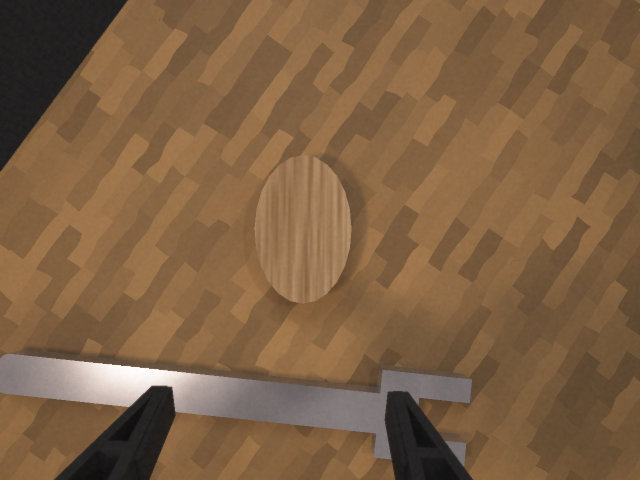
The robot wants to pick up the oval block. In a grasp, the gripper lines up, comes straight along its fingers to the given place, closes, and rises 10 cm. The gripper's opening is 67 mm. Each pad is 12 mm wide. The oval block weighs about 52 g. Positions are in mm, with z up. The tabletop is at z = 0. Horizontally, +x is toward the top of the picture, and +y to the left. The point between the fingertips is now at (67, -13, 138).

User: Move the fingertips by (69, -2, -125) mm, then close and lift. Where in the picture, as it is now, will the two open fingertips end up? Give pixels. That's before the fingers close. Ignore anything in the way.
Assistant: (245, 220) and (355, 223)

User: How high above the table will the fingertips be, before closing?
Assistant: 13 mm

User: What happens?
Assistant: It's held firmly, and lifts cleanly.
